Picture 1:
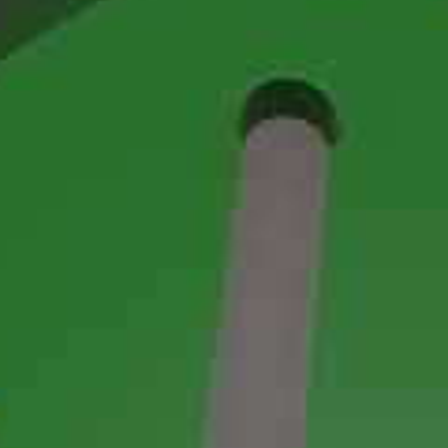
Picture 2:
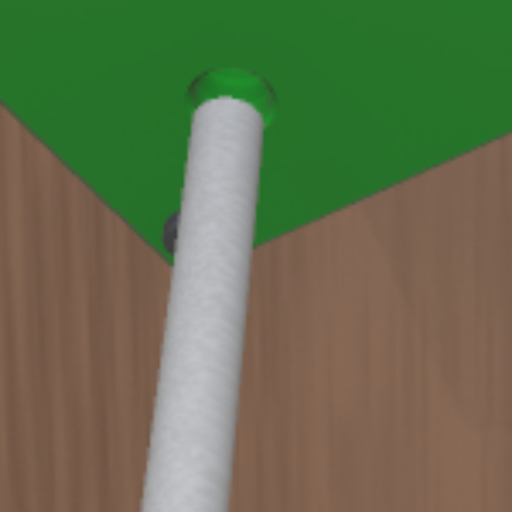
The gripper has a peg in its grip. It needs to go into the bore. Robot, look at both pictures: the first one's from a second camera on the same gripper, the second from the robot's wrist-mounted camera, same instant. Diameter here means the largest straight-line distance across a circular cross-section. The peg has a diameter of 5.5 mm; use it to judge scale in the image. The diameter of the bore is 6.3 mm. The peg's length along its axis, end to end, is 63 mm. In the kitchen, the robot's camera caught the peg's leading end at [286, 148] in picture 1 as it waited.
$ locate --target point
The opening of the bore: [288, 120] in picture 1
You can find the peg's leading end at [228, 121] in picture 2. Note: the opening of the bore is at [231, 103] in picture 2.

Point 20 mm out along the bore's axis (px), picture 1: [265, 320]
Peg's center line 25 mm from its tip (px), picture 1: [256, 412]
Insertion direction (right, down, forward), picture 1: [0.00, -0.68, 0.73]
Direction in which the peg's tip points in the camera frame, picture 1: [0.00, -0.68, 0.73]
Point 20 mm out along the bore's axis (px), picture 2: [210, 292]
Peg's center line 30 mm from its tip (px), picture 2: [193, 430]
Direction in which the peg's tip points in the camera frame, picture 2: [0.01, -0.75, 0.66]
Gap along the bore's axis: 2.6 mm
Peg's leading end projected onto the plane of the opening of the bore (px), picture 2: [230, 99]
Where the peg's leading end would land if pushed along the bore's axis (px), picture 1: [289, 124]

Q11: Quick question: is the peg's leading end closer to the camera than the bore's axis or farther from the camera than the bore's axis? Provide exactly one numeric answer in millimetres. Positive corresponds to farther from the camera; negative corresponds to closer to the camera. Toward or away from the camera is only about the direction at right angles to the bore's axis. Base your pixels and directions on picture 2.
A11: -0.4

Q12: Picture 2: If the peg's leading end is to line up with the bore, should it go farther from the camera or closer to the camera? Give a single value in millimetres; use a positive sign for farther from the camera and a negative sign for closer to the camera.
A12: 0.4

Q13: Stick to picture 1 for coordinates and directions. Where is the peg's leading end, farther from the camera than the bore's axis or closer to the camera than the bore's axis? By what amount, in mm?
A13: Farther, 0.4 mm
